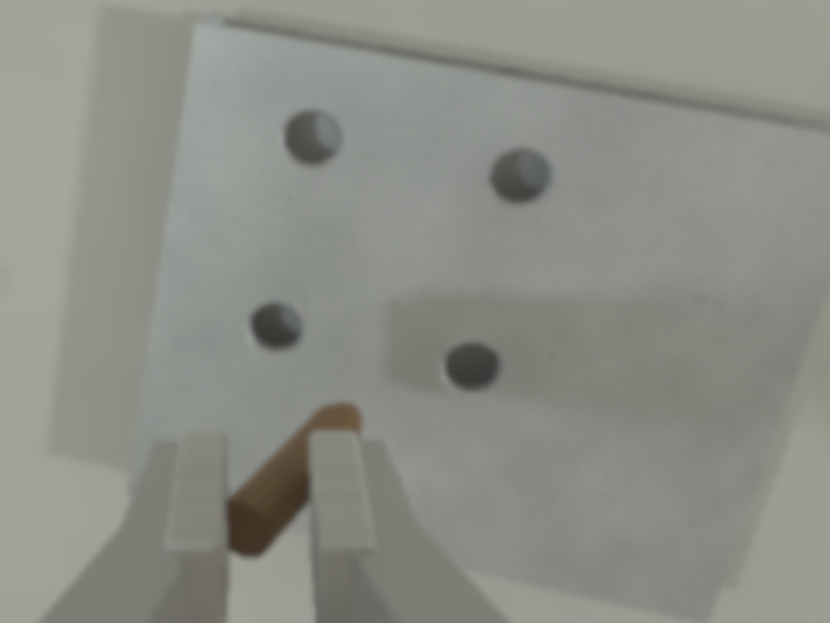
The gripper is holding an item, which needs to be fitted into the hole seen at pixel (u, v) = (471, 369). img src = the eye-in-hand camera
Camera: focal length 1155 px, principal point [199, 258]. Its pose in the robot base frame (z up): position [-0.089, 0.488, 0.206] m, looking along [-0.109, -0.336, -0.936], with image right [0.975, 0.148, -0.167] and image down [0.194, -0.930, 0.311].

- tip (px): [347, 417]
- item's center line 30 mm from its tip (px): [259, 512]
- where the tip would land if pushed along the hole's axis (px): [356, 331]
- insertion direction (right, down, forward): [0.17, -0.31, 0.94]

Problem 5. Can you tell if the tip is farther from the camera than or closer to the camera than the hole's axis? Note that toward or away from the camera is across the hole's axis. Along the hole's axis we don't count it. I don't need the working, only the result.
closer

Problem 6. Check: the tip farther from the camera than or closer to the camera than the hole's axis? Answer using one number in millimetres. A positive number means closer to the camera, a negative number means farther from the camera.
+7.2

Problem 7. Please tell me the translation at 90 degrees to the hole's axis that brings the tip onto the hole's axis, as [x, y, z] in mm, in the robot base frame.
[21.1, -2.6, 0.0]

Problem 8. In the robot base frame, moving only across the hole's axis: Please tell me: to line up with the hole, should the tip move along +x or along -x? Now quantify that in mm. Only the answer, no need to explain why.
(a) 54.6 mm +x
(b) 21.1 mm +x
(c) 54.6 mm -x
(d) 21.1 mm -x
b
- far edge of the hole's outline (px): [471, 393]

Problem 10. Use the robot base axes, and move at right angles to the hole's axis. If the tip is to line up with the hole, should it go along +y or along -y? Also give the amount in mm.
-y, 2.6 mm

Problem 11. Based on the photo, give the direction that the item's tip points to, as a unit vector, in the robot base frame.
[0.32, 0.07, -0.94]
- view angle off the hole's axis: 24°
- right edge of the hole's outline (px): [499, 369]

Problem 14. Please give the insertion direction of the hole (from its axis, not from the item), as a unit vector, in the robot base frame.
[0.00, 0.00, -1.00]

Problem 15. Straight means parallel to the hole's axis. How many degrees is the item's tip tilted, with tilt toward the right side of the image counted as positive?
19°
